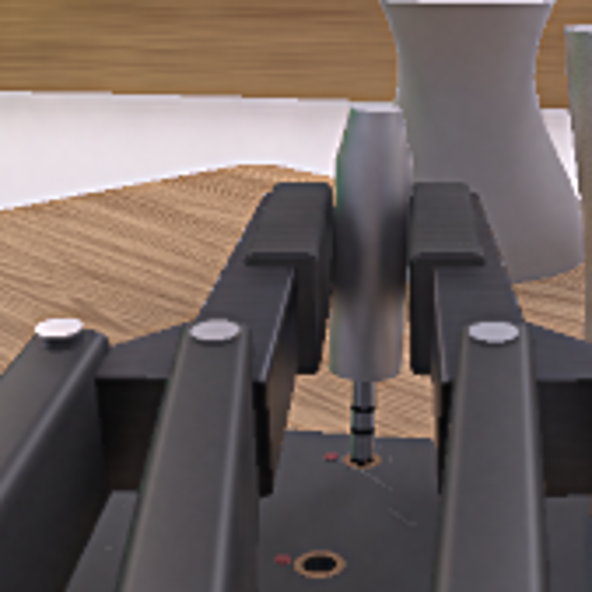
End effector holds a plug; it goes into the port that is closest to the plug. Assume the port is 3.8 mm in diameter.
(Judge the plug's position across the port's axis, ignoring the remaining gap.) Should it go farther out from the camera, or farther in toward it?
Farther out from the camera, 4.6 mm.
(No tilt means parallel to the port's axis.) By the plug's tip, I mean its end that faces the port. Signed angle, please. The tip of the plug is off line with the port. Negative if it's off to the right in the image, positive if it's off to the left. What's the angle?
3°
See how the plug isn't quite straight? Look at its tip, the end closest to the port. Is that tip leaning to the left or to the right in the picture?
Left
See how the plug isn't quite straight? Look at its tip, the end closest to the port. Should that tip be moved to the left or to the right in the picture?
Right
